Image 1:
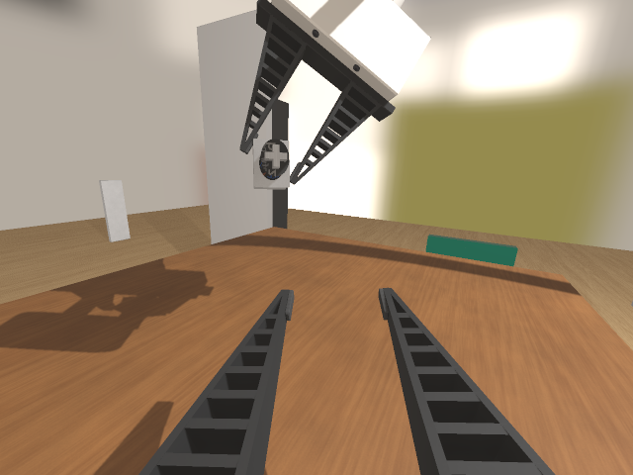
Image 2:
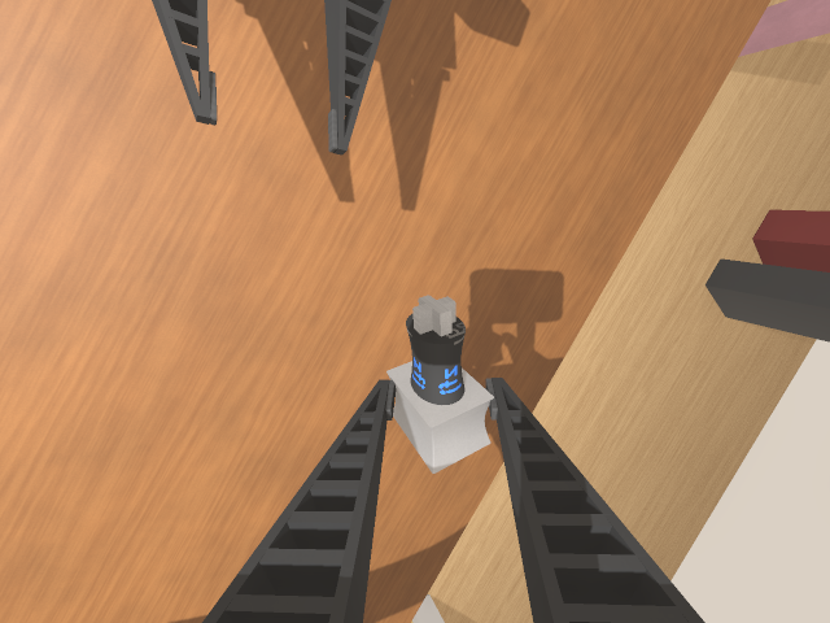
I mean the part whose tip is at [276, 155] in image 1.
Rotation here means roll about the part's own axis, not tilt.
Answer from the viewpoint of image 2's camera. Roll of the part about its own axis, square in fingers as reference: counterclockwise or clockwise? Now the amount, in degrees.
counterclockwise, 31 degrees
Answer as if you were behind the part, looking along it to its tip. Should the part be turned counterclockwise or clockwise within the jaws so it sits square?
counterclockwise
